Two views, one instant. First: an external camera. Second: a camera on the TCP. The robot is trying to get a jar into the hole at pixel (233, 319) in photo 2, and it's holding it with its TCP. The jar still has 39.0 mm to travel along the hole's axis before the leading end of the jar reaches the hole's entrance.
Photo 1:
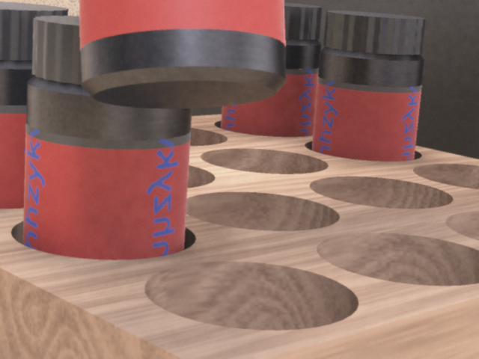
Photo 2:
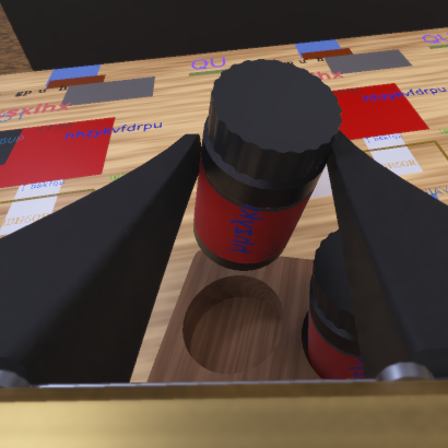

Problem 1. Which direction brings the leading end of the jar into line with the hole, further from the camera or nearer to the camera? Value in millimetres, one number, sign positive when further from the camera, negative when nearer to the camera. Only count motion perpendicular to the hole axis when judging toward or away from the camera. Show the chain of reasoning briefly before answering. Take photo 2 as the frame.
Photo 2: bottom at (241, 227), hole at (233, 319)
Photo 1: bottom at (184, 95), hole at (251, 292)
Let g be the gap along the axis, d the offset away from photo 2's camera, and s the offset to the right in photo 2
s ≈ 9.5 mm
In photo 2 it looks 31.0 mm out along the axis: 0.47 g + 0.88 d - 0.05 s = 31.0
In photo 1 it looks 33.9 mm out along the axis: 0.95 g - 0.28 d + 0.12 s = 33.9
Solving: g = 38.9 mm, d = 15.0 mm
So: -15.0

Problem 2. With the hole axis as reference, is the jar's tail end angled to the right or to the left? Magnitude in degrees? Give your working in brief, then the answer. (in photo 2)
Bottom at (241, 227)
50 mm back along its center line: (266, 142)
If it were straight, that would be at (225, 121)
The difference has a component of 34.6 px to the right
At about 3.39 px/mm, that's 34.6 / 3.39 = 10.2 mm
Its tail end leans asin(10.2 / 50) = 12° that way, so its bottom points to the left
So: Right, 12°

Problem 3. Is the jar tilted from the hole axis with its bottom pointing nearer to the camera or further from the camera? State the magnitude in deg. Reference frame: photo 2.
Further, 12°
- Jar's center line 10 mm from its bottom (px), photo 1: (183, 40)
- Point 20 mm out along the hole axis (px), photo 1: (259, 193)
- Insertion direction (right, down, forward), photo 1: [-0.07, 0.98, 0.21]
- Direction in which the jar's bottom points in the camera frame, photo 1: [0.03, 1.00, -0.07]
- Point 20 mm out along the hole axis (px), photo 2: (228, 294)
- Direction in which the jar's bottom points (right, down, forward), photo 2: [-0.22, 0.63, 0.74]
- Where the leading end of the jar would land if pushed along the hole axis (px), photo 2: (250, 283)
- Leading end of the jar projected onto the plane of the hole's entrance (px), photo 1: (172, 303)
